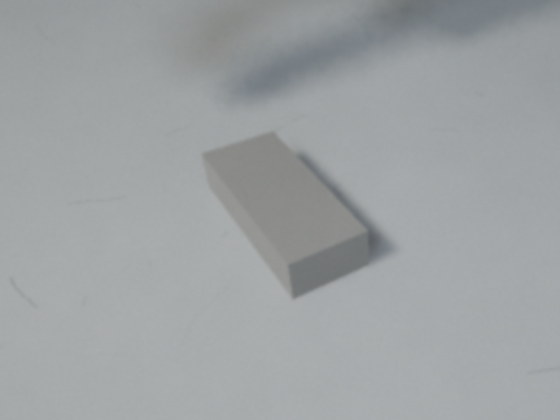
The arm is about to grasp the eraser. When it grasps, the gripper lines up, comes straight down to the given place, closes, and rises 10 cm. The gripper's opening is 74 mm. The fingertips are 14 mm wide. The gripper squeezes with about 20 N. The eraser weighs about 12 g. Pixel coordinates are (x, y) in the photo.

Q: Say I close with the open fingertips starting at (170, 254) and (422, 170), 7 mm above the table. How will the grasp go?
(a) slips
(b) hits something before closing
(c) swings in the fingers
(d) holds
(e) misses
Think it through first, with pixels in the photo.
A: Way in: clear.
The fingers overlap it by 5 mm from their tips.
Width at the pads: 22 mm
Once gripped, the pads press on it head-on.
Weight: about 12 g
Center of mass: (282, 206), 6 mm horizontally from the middle of where it's gripped
The pads can hold that.
Answer: d
